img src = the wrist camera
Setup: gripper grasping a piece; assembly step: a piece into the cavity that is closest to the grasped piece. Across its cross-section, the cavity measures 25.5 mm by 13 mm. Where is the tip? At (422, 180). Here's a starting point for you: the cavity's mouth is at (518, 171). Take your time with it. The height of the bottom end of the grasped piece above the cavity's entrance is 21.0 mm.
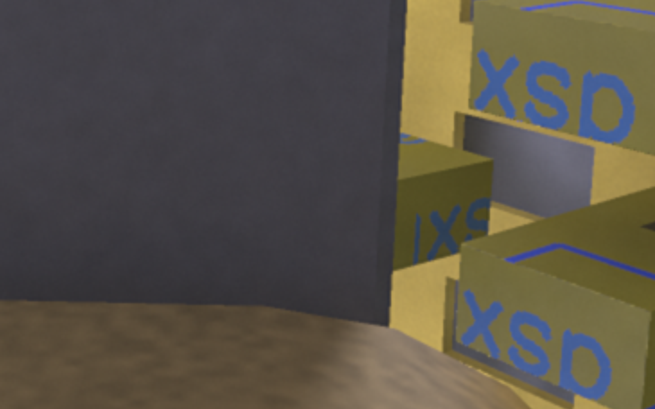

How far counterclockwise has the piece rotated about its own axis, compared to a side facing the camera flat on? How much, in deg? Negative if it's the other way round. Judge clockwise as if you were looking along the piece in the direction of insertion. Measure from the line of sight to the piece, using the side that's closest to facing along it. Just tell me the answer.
-22

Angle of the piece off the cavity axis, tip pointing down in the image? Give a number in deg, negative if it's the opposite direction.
1
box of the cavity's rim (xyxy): [450, 110, 595, 238]
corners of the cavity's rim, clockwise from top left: (454, 110), (595, 147), (587, 238), (450, 193)
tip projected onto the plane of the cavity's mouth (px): (526, 155)
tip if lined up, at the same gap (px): (415, 198)
